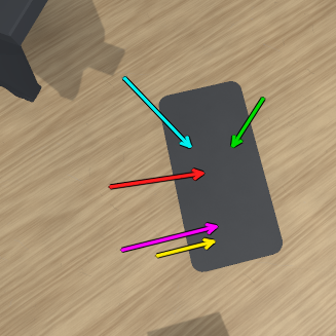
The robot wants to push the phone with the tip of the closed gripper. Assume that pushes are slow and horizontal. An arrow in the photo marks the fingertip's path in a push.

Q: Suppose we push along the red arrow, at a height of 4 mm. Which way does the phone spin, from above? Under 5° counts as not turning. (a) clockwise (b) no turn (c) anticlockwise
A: b
